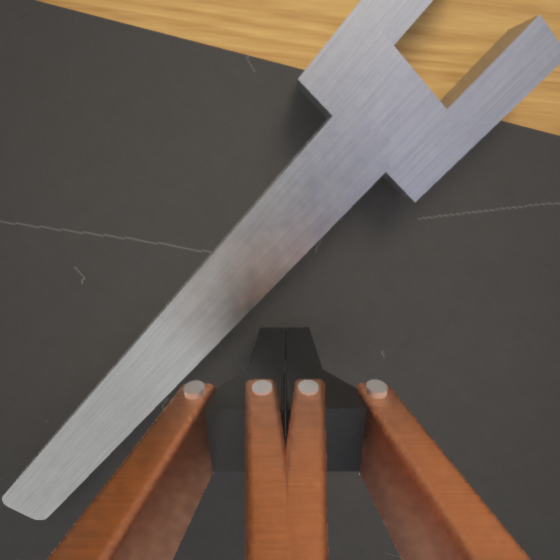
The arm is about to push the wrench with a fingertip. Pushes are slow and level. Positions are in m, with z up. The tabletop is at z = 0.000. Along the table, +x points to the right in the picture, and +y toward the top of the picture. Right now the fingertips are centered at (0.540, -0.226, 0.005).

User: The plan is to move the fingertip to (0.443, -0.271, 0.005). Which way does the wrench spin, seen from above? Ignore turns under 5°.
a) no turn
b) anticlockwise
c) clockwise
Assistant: c

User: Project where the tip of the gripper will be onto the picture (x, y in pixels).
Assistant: (22, 453)
